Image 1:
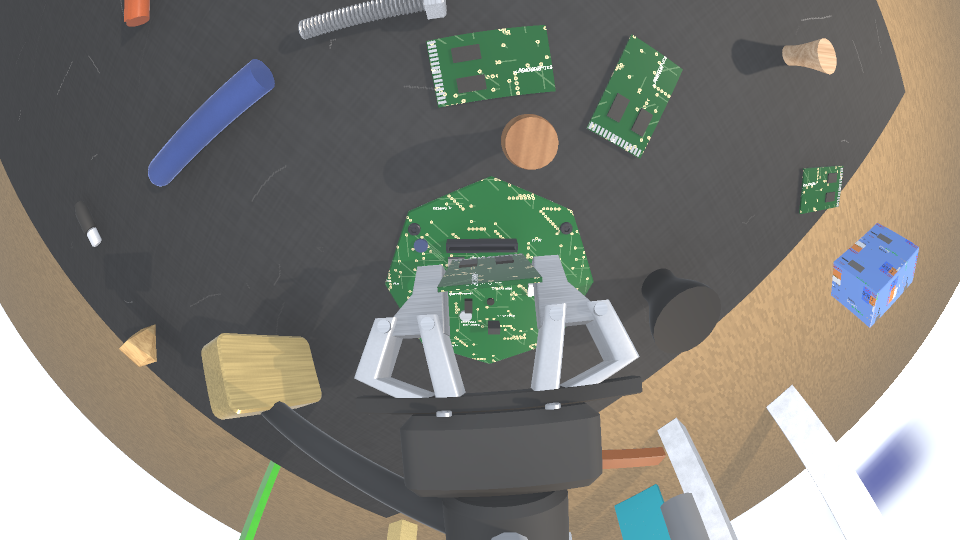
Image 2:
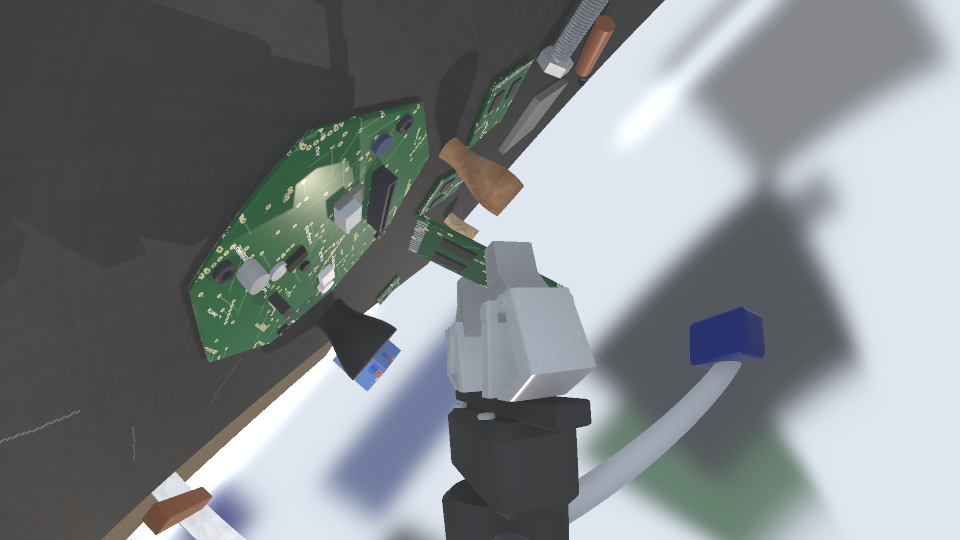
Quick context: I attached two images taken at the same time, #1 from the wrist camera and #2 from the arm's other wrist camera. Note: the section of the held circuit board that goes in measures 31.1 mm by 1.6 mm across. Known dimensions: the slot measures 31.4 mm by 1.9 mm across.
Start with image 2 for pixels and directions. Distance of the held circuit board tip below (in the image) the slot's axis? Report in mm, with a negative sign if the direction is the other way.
+1
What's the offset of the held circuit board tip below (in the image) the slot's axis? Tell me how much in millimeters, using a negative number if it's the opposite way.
+1
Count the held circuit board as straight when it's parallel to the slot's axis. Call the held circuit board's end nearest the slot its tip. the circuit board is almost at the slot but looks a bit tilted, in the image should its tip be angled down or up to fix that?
its tip should be angled up.
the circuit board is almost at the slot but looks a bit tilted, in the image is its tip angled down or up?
its tip is angled down.
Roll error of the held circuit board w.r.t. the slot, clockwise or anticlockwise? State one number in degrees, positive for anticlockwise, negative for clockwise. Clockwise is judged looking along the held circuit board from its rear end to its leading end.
+5
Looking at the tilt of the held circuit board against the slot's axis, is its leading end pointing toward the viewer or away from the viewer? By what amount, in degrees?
toward, 6°
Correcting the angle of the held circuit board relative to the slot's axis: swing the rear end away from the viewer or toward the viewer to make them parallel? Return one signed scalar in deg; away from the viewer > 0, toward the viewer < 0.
-6
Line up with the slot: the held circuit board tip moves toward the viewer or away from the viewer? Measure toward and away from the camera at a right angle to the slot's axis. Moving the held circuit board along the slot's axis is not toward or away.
toward
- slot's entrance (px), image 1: [482, 248]
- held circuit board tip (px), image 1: [487, 258]
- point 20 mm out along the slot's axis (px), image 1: [482, 267]
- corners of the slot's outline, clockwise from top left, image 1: [448, 247], [515, 246], [515, 250], [448, 250]
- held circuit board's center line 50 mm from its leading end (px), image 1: [489, 283]
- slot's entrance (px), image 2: [387, 208]
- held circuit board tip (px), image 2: [412, 233]
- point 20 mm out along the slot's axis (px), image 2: [429, 246]
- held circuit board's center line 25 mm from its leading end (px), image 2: [476, 264]
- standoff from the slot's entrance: 12 mm
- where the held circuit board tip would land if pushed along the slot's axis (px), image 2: [387, 211]
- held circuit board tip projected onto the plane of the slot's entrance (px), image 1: [486, 247]
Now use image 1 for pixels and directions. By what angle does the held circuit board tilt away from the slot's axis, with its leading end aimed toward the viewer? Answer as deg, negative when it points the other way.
-16
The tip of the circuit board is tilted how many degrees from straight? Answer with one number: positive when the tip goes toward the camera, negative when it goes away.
-16°
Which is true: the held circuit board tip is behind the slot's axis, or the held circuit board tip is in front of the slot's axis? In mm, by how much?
0 mm
